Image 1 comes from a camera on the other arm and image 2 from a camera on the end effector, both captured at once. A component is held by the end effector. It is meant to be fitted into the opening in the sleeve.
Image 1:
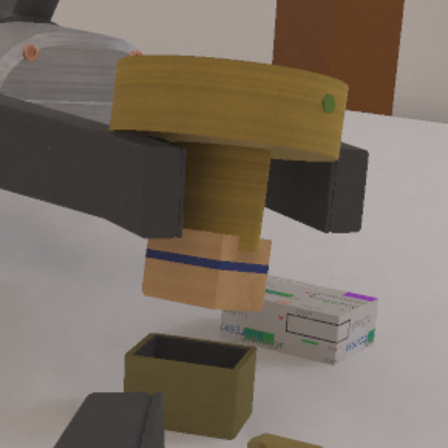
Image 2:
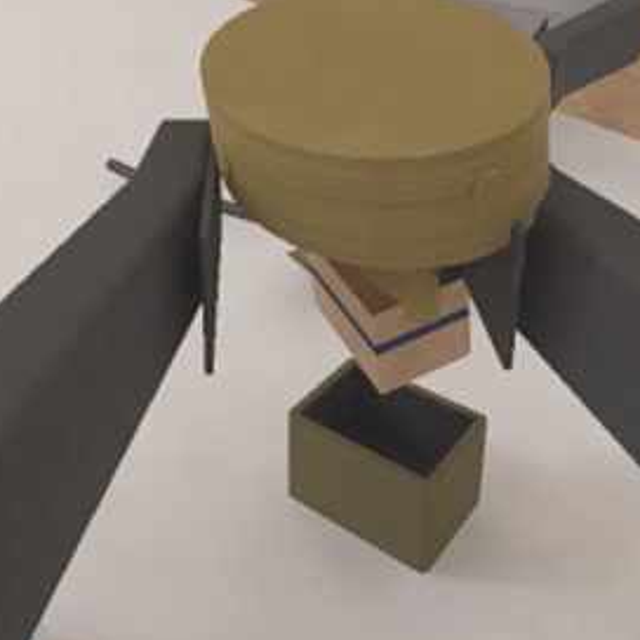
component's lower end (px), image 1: (201, 303)
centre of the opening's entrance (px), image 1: (192, 351)
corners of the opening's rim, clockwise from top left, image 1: (134, 354), (156, 335), (248, 348), (231, 368)
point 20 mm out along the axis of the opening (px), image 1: (197, 269)
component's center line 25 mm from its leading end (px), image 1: (215, 194)
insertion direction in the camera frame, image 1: [-0.08, 0.94, 0.32]
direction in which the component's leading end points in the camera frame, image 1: [-0.13, 0.98, 0.13]
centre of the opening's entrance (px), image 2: (387, 415)
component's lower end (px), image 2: (389, 332)
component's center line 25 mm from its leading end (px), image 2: (377, 210)
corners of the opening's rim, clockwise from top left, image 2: (301, 412), (355, 364), (474, 418), (425, 477)
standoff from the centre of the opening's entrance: 13.2 mm
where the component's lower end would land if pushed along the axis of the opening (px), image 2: (386, 396)
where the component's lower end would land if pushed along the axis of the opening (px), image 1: (198, 357)
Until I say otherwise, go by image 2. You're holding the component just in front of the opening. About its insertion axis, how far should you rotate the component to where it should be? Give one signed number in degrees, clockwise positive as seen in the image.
-29°
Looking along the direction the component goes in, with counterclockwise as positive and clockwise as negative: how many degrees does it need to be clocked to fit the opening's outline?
29°
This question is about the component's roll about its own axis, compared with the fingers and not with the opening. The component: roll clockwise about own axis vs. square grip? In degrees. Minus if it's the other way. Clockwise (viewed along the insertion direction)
-22
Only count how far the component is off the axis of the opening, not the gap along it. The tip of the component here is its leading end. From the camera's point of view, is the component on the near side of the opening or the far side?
The far side.
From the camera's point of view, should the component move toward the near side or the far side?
Toward the near side.
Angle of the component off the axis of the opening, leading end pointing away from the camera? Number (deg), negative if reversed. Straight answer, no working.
+10
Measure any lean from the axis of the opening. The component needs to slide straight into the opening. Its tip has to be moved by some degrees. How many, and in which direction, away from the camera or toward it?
10 degrees, toward the camera.
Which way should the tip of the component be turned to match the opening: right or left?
Left
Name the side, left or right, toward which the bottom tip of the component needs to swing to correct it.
left
